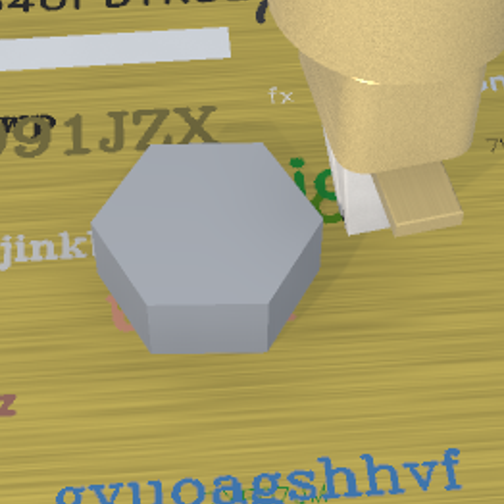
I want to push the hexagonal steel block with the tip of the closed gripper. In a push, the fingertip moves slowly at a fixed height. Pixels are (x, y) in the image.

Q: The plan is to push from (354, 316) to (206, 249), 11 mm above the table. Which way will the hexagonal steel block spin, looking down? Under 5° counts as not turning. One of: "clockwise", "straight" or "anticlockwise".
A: straight
